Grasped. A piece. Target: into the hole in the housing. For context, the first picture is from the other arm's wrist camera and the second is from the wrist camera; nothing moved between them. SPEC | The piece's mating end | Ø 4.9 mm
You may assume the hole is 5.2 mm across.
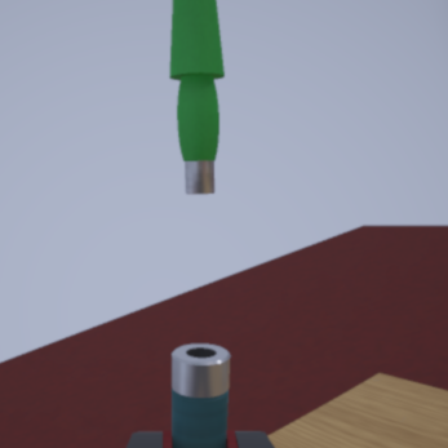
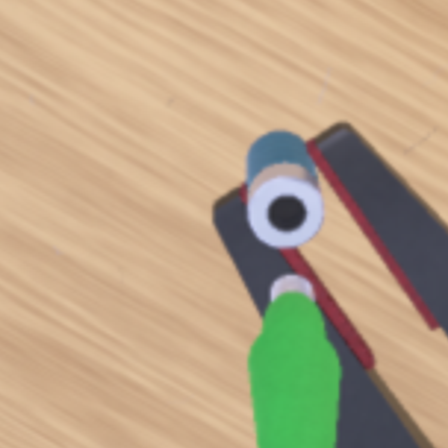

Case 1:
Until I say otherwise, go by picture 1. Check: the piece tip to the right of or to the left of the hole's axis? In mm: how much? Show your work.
Tip at (200, 193), hole at (201, 352)
Gap along the axis ≈ 27.9 mm
Pushed straight in, it lands at (197, 351)
Its miss has a component of 3.5 px to the left
Scale that way ≈ 5.63 px/mm
Offset = 3.5 / 5.63 = 0.6 mm
=> left, 0.6 mm
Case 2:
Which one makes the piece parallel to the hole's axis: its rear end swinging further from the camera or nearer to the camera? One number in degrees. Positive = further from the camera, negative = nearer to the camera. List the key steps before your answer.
If it were straight, the piece would be seen about 85° from end-on
It's seen about 87° from end-on
Its rear end leans 87 - 85 = 2° further from the camera, so its tip points nearer to the camera
=> -2
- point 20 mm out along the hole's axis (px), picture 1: (203, 240)
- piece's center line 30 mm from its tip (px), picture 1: (195, 17)
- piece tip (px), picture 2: (291, 293)
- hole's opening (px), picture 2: (286, 213)
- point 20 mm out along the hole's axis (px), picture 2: (294, 268)
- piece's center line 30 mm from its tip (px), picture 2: (295, 414)
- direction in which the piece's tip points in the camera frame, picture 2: [0.03, -0.33, 0.94]
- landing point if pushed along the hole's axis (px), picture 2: (281, 213)
